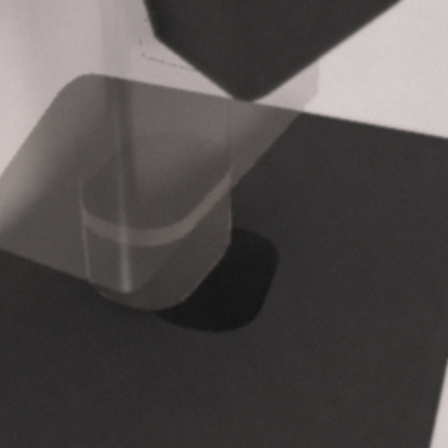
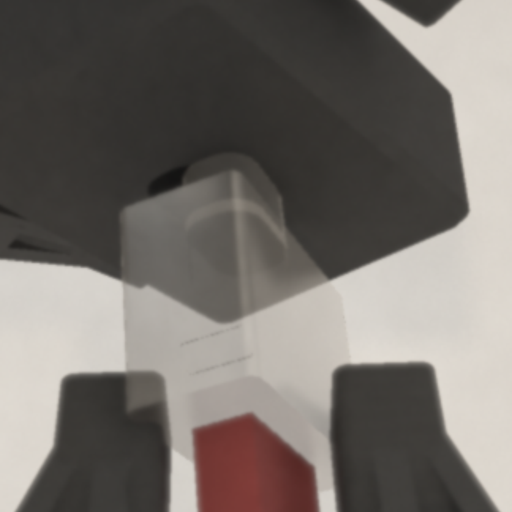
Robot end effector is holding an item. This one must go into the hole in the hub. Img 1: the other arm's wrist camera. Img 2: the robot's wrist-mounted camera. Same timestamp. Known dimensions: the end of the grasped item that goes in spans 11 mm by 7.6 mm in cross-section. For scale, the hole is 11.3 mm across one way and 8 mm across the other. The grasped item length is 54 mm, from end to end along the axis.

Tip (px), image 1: [160, 259]
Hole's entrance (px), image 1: [213, 275]
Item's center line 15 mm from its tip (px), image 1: [153, 68]
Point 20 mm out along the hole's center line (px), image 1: [227, 11]
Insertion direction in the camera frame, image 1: [-0.02, 0.76, 0.65]
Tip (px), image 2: [232, 186]
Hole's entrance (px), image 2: [201, 198]
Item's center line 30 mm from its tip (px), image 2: [258, 467]
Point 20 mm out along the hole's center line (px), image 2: [209, 378]
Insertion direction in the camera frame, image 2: [-0.06, -0.90, 0.44]
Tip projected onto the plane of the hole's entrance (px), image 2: [232, 183]
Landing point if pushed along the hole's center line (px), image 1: [160, 263]
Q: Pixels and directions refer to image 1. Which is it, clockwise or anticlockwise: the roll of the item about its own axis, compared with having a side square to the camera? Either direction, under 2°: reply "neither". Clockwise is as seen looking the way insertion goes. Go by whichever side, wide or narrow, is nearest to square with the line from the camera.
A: Clockwise
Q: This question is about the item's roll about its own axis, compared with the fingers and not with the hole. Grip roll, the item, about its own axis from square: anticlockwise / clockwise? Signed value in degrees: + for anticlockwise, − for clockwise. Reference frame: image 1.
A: 24
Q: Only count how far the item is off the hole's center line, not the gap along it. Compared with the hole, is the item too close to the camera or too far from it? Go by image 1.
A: Too far
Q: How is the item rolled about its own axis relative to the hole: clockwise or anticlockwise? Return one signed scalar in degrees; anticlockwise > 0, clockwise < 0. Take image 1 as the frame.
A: -13
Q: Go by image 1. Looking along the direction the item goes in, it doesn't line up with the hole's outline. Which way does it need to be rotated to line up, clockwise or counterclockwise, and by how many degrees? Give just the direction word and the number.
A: counterclockwise 13
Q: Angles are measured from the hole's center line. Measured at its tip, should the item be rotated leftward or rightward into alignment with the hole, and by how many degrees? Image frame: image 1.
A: Leftward, 3°
